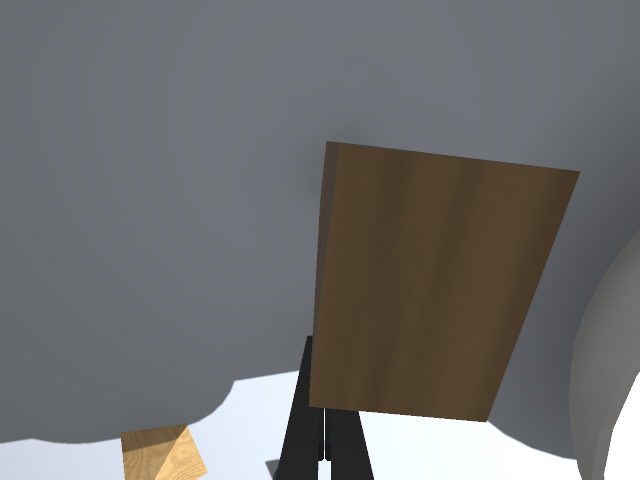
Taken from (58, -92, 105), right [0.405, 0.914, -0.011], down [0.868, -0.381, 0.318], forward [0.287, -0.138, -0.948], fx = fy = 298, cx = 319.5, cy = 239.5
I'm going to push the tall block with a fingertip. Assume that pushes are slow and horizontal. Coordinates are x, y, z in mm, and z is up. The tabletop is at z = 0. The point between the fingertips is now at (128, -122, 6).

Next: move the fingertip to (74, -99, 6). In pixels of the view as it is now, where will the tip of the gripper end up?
(323, 197)

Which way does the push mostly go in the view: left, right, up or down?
up

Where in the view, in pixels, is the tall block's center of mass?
(358, 197)

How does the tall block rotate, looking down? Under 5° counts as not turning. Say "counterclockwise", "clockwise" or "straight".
clockwise

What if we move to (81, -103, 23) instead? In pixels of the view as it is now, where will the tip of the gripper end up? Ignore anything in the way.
(319, 235)

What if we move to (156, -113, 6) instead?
(370, 387)

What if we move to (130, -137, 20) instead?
(289, 385)

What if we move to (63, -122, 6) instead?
(247, 195)

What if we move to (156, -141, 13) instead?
(310, 420)
